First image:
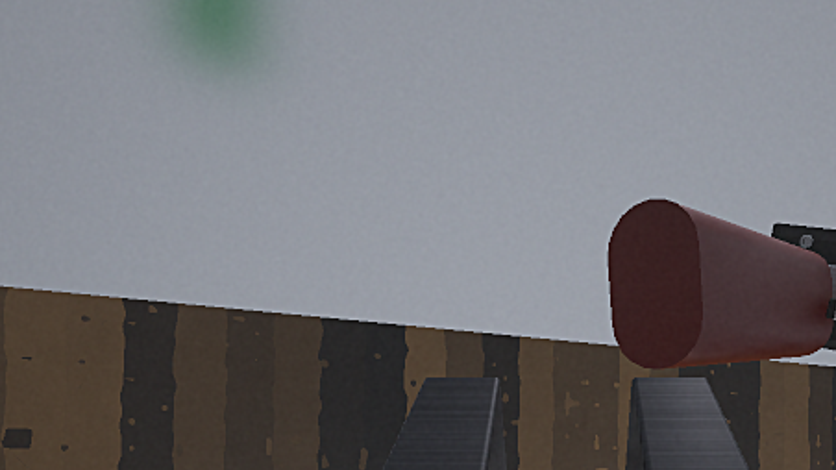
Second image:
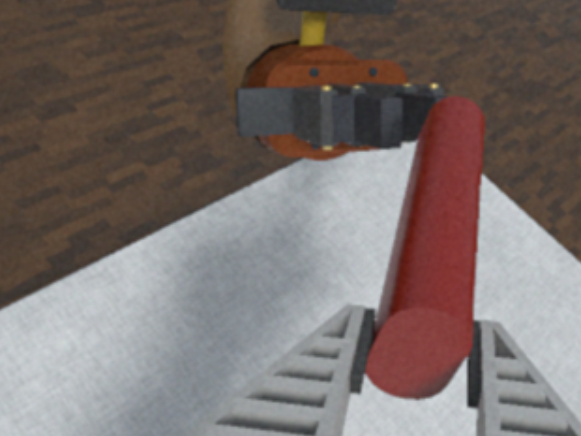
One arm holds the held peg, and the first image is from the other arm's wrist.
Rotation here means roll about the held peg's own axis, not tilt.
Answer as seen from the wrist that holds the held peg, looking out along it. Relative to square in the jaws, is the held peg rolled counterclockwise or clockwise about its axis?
clockwise
